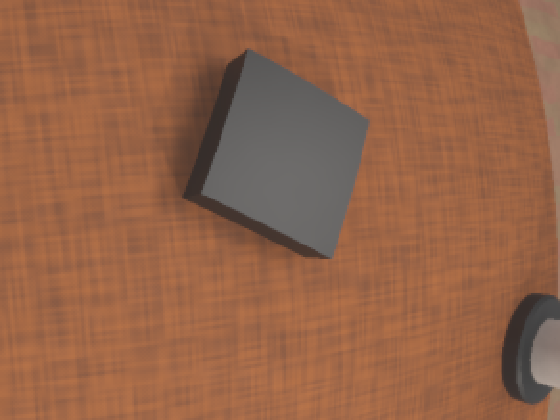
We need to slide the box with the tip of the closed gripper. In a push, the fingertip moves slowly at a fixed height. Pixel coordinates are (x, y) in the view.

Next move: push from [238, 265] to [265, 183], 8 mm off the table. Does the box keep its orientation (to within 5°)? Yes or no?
Yes
